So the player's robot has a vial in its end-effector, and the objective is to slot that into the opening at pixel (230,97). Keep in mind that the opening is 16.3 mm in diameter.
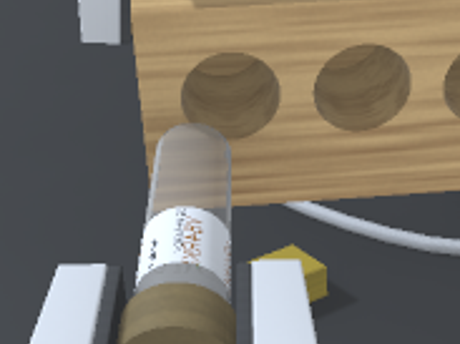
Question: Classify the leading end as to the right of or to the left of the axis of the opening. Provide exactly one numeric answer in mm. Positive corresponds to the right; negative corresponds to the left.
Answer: -7

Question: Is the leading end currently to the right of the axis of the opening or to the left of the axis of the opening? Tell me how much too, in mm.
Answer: left, 7 mm

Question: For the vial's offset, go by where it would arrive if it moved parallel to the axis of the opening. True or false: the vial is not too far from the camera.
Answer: False

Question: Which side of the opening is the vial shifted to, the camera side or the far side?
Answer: The far side, 8 mm.

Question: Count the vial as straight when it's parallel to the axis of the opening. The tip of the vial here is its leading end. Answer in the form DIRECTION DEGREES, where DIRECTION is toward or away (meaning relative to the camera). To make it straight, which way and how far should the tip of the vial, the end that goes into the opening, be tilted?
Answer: toward 3

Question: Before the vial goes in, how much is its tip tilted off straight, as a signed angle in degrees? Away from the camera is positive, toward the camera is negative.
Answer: +3°

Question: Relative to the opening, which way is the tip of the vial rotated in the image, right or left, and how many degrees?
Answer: Right, 5 degrees

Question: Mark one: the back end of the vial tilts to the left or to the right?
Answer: left
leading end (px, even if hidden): [194, 152]
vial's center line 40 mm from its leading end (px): [180, 316]
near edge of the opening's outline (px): [226, 52]
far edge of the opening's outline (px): [234, 139]
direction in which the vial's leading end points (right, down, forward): [-0.01, -0.59, 0.80]
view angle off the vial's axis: 31°
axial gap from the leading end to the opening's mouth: 4 mm
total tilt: 5°
